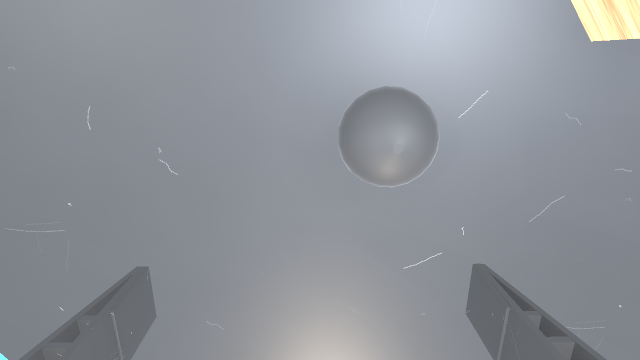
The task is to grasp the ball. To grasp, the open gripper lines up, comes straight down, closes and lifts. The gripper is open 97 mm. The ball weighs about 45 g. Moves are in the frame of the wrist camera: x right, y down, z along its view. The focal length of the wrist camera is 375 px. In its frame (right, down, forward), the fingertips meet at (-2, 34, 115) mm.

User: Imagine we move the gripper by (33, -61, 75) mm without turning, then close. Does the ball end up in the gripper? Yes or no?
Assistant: Yes
